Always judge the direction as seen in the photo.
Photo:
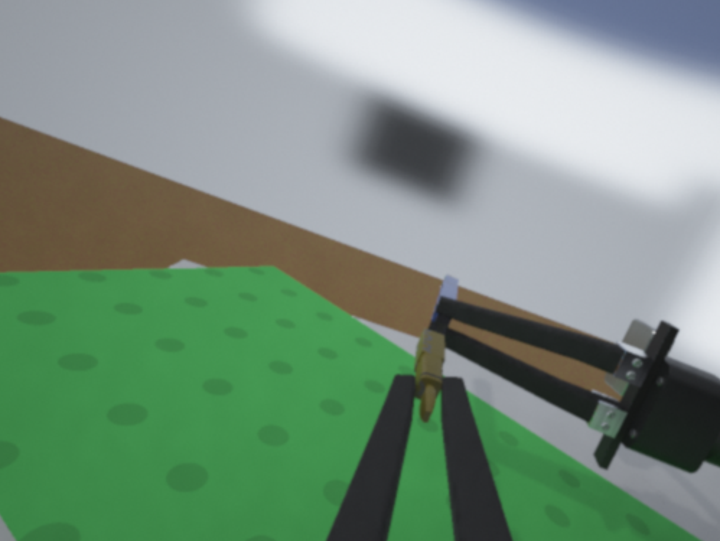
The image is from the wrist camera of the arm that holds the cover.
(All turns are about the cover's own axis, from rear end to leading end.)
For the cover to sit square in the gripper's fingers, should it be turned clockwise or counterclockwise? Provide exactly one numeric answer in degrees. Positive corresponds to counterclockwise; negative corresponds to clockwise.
+18.8
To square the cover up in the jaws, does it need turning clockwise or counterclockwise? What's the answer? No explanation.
counterclockwise
